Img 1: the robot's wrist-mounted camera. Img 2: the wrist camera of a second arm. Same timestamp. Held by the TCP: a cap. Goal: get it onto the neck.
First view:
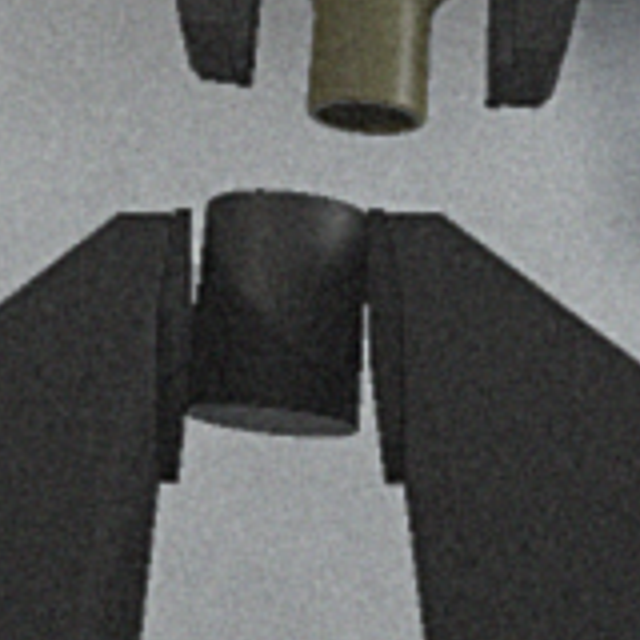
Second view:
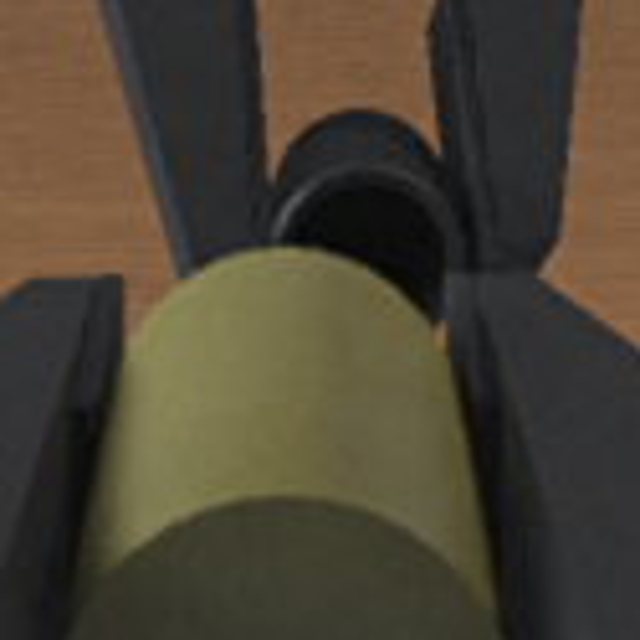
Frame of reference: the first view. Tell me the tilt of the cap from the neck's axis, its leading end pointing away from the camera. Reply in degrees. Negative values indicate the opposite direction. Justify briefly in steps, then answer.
Leading end at (288, 211)
10 mm back along its center line: (278, 326)
If it were straight, that would be at (278, 326)
The difference has a component of 0.0 px towards the camera
At about 2.2 px/mm, that's 0.0 / 2.2 = 0.0 mm
Its back end leans asin(0.0 / 10) = 0° that way
Final answer: 0

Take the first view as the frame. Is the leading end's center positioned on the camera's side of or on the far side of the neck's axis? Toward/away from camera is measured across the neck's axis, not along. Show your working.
The first view: leading end at (288, 211), neck at (365, 118)
The second view: leading end at (367, 263), neck at (284, 329)
Let g be the gap along the axis, d the offset away from the first view's camera, and s the offset to the right in the first view
s ≈ -6.5 mm
In the first view it looks 8.8 mm out along the axis: 0.96 g + 0.29 d + 0.01 s = 8.8
In the second view it looks 4.9 mm out along the axis: 0.33 g - 0.94 d - 0.03 s = 4.9
Solving: g = 9.7 mm, d = -1.6 mm
Final answer: camera's side

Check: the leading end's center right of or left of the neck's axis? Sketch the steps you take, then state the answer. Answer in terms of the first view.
Leading end at (288, 211), neck at (365, 118)
Gap along the axis ≈ 9.7 mm
Pushed straight on, it lands at (297, 106)
Its miss has a component of 69.2 px left
Scale that way ≈ 10.57 px/mm
Offset = 69.2 / 10.57 = 6.5 mm
Final answer: left
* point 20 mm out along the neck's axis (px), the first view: (351, 341)
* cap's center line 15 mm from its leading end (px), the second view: (360, 207)
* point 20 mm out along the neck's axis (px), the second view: (284, 245)
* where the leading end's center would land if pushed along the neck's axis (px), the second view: (372, 304)
